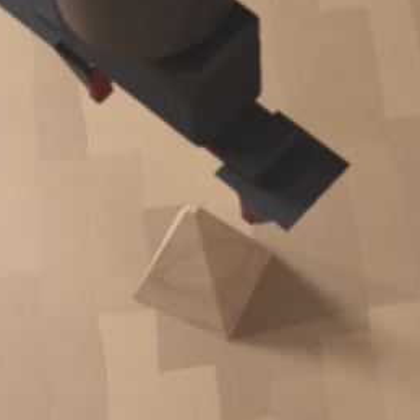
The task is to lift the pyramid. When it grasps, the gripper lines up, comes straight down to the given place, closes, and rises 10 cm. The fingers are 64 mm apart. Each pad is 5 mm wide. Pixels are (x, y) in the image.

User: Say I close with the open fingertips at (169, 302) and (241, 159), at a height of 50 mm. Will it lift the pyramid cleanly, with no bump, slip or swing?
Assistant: Yes.
